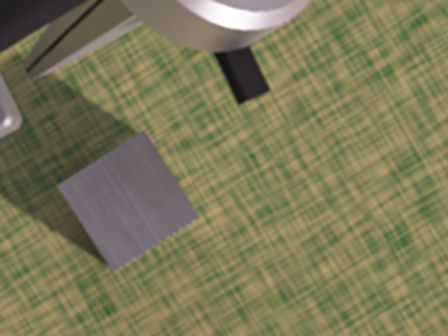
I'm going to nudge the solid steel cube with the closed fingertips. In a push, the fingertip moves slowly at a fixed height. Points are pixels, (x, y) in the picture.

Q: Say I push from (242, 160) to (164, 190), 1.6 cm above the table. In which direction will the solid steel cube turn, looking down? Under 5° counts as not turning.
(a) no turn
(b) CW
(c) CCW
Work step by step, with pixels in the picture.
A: In the picture, it goes mostly left.
The center of mass is at (129, 202).
The push's line passes through the center of mass.
Pushing left, through the center of mass, slides it with almost no turn.
Answer: a
